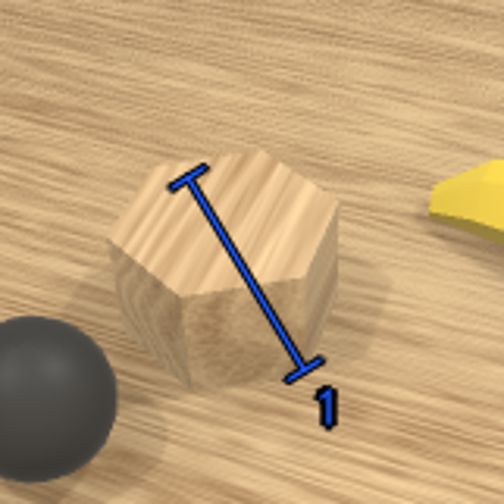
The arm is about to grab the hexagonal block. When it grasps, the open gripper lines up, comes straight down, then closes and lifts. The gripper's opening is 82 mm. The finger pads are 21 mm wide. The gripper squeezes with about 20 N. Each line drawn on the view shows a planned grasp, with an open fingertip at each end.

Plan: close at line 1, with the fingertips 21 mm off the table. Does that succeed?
Yes.
